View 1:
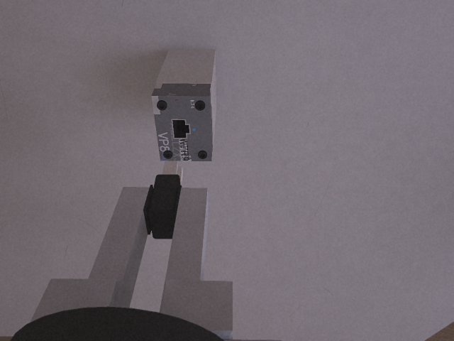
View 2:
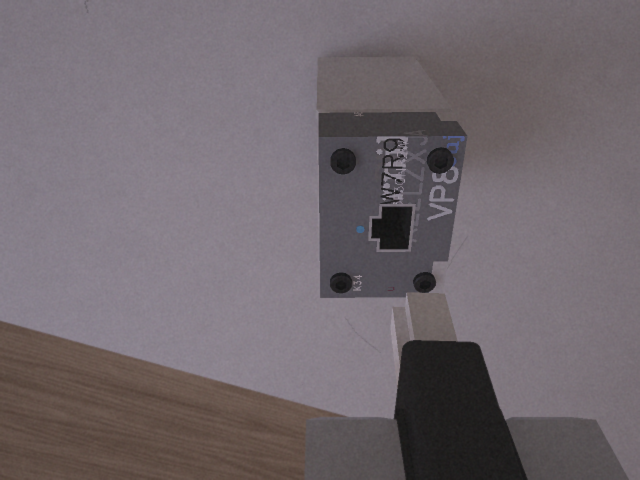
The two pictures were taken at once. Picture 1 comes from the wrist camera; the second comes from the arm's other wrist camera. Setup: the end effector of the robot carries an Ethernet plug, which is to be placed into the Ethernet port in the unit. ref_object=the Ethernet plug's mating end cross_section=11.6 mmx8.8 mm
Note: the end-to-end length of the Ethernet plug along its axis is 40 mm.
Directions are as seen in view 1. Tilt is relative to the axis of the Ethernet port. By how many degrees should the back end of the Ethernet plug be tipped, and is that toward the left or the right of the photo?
2°, toward the left.

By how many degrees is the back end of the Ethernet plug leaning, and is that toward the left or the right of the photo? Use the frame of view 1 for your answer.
2°, toward the right.

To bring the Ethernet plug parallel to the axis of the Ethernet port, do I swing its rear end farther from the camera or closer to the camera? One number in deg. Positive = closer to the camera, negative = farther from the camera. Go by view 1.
-1

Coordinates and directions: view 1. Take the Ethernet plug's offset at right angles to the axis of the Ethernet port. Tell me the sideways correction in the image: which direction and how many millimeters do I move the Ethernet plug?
Left, 1 mm

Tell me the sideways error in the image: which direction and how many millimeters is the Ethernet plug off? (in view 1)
Right, 1 mm

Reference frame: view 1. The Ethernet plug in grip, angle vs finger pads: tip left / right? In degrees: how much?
left, 2 degrees

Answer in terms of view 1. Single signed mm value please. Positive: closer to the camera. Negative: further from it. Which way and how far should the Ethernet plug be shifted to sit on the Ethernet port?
3

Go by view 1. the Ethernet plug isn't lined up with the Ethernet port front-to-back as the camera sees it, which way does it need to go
forward, toward the camera

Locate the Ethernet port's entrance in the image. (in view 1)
(179, 129)

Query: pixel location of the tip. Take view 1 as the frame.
(172, 169)

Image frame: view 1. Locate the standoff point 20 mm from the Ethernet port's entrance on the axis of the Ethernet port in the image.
(175, 147)

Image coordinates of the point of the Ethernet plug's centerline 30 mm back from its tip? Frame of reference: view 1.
(166, 209)

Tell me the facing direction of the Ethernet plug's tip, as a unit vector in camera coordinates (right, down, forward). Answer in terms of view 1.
[-0.03, -0.61, 0.79]

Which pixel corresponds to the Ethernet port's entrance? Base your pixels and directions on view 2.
(395, 228)

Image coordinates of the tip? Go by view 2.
(421, 317)

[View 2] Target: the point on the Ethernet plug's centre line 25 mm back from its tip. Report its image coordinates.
(445, 437)

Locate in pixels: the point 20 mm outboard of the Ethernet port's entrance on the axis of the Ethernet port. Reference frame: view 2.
(407, 276)

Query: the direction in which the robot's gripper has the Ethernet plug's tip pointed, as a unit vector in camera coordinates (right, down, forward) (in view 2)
[0.04, -0.53, 0.84]

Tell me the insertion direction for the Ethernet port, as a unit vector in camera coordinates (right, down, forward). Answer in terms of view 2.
[0.00, -0.53, 0.85]

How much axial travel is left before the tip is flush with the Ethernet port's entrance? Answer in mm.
36 mm

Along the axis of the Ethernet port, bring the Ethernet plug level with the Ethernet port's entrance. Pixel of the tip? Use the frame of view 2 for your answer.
(396, 218)

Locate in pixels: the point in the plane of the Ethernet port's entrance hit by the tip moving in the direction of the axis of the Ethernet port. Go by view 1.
(180, 133)
